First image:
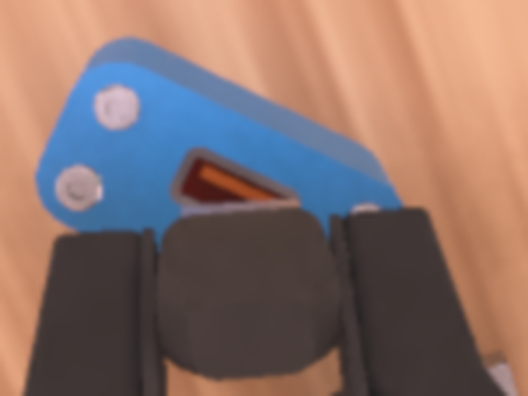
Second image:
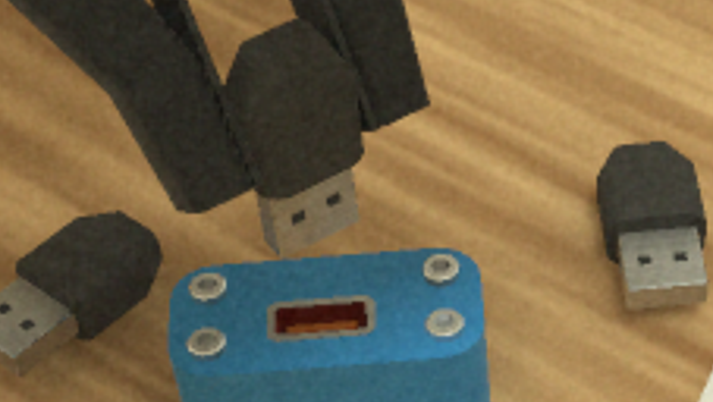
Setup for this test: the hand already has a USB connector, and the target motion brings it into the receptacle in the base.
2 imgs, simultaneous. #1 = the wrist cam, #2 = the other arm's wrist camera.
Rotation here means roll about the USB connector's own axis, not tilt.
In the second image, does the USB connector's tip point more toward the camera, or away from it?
Away
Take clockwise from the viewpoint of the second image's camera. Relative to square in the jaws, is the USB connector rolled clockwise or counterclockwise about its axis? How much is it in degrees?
0°
